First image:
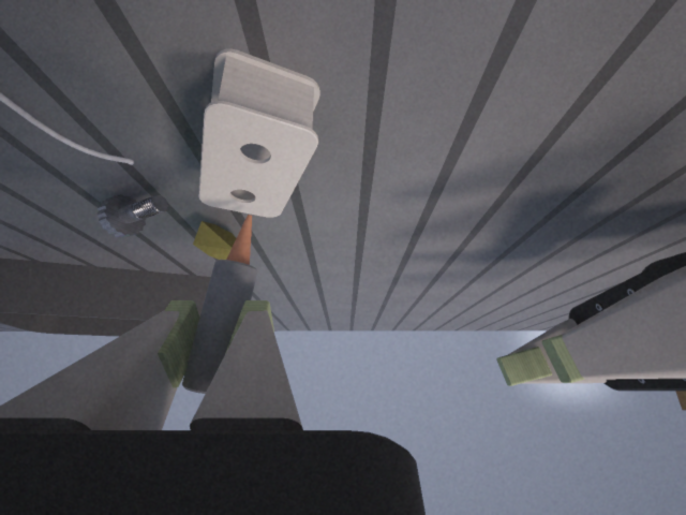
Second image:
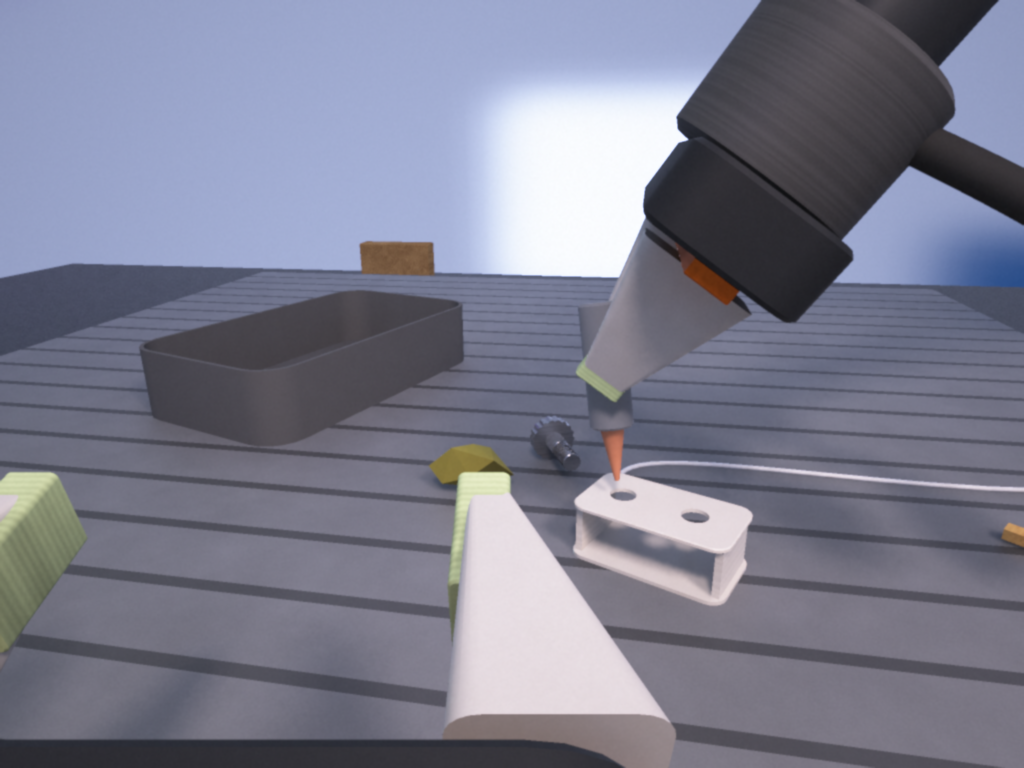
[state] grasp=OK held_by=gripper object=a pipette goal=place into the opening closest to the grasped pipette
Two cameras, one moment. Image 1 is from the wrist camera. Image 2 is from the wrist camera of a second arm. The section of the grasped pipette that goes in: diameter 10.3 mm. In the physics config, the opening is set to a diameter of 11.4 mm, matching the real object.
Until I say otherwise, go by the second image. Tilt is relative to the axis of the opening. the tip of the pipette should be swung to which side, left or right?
left

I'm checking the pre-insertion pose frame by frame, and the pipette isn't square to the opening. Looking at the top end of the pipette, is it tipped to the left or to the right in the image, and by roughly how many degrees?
To the left, about 8°

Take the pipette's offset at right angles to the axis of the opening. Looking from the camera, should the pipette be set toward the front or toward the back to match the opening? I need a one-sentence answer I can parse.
It should be set toward the back.

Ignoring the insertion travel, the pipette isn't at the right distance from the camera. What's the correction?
Move it farther from the camera.

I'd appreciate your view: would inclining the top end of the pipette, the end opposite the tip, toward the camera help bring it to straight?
Yes

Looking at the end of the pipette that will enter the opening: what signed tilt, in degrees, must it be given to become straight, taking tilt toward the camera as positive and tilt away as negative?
-10°

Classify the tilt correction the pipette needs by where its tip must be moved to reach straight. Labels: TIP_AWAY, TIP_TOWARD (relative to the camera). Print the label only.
TIP_AWAY

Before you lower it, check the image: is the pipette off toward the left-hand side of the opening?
Yes

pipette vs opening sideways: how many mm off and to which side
2.8 mm, left

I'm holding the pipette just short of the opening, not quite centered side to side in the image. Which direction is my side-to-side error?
Leftward.
